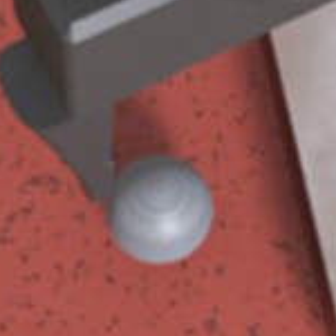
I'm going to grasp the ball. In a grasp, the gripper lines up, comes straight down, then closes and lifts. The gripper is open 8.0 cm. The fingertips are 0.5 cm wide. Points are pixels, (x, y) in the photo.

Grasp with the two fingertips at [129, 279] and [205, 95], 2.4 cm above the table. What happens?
It's held firmly, and lifts cleanly.
